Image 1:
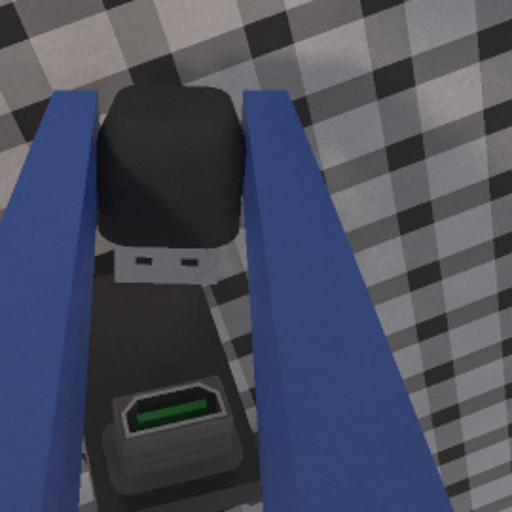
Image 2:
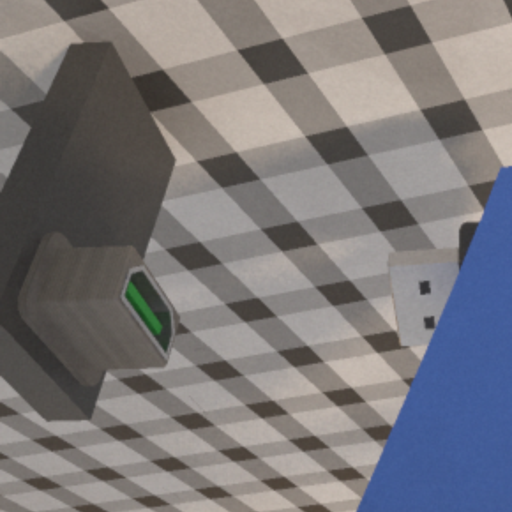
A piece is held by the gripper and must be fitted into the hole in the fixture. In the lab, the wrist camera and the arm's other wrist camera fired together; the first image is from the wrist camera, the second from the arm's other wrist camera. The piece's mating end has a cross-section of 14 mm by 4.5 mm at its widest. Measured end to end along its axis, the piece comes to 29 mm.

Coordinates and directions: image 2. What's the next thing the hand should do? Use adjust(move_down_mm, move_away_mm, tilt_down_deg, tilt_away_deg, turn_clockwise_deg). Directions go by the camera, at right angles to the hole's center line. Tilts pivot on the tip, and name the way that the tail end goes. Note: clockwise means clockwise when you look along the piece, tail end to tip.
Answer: adjust(0.6, 0.8, 2, -5, -14)
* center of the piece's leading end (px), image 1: (165, 272)
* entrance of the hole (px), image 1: (172, 407)
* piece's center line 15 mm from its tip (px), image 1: (169, 189)
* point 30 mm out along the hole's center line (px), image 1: (173, 282)
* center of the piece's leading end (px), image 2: (394, 295)
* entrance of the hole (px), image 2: (151, 308)
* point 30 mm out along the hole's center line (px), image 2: (377, 301)
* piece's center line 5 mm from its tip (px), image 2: (433, 292)
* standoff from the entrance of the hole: 32.4 mm
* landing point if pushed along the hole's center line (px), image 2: (148, 303)
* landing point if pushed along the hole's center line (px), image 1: (165, 408)
